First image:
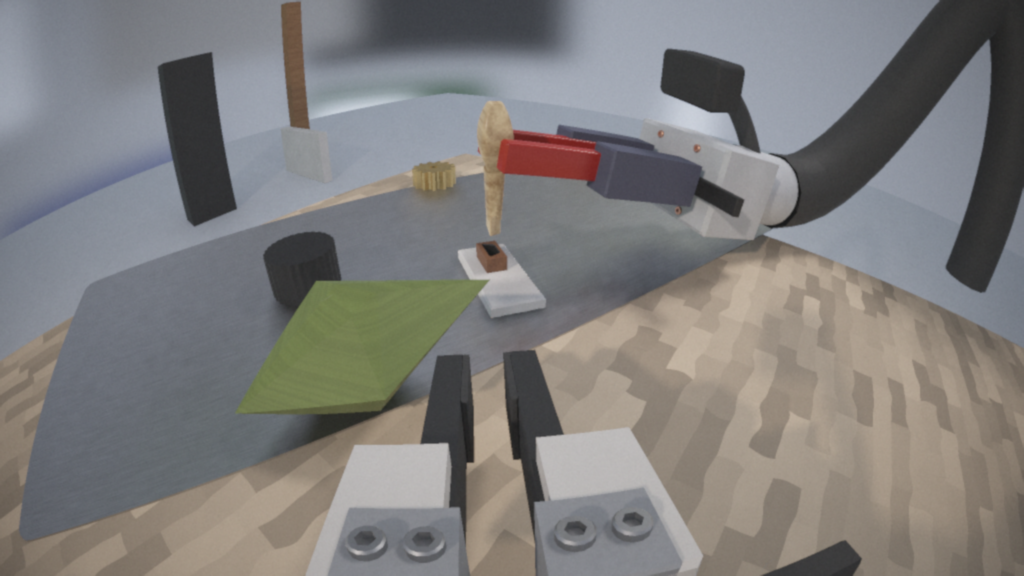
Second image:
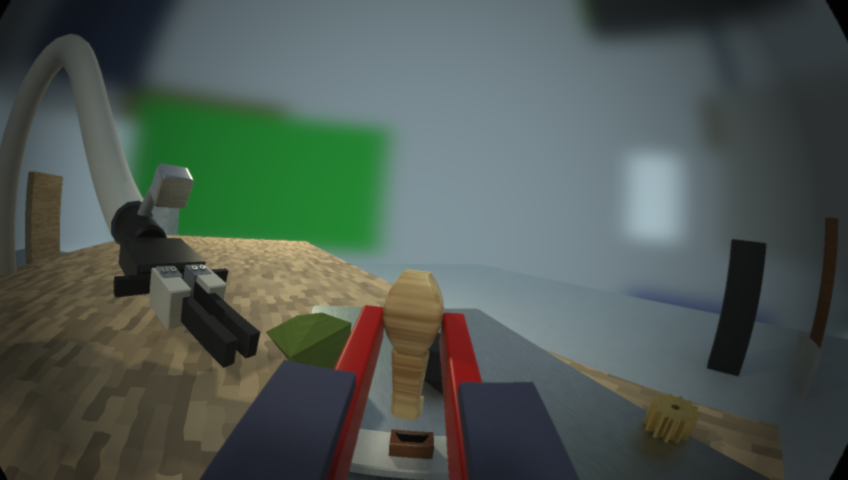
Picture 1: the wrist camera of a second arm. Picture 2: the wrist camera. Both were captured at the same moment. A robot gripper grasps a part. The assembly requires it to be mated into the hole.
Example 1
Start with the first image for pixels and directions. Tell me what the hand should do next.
Roll the part 10.1° counterclockwise, as seen from its top. Move the part 1.1 mm left and 4.3 mm farther from the camera. Then slide it straight in.
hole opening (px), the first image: (491, 249)
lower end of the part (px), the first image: (493, 230)
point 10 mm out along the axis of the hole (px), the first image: (491, 232)
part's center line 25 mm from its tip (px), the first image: (494, 184)
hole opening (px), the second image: (412, 437)
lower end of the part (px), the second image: (404, 415)
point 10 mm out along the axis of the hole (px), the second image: (413, 422)
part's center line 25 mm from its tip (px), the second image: (409, 368)
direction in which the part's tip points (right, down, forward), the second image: [-0.09, 0.99, 0.06]
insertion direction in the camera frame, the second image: [-0.09, 0.99, 0.06]
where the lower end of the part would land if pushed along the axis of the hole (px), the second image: (402, 436)
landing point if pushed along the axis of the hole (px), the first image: (493, 252)
